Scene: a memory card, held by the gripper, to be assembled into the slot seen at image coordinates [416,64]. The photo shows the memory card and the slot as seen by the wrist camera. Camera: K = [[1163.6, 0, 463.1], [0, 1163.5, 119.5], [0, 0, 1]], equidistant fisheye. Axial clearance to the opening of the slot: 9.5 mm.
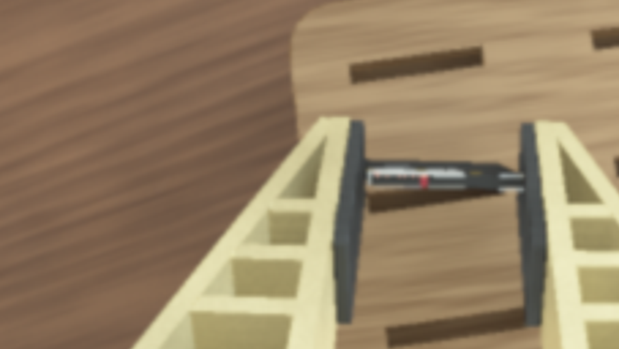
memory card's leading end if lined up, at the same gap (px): (416, 50)
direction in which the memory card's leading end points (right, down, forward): [-0.10, -0.03, 0.99]
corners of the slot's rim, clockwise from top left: (348, 64), (482, 45), (485, 65), (350, 84)

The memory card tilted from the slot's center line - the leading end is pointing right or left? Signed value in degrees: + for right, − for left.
-5

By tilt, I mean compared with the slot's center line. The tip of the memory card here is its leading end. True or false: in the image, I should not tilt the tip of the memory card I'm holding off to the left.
True

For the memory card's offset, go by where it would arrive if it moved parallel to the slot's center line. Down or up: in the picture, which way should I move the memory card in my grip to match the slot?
up

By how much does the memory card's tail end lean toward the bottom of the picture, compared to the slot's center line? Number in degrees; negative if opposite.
15

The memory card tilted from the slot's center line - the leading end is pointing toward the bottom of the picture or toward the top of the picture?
up
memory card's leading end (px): (430, 166)

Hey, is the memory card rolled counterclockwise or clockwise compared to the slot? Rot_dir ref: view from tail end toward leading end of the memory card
clockwise

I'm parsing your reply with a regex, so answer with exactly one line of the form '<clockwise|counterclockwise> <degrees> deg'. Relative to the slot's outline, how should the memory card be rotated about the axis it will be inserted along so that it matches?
counterclockwise 10 deg
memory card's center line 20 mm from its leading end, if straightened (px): (430, 142)
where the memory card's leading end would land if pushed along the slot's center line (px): (431, 176)
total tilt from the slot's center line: 16°
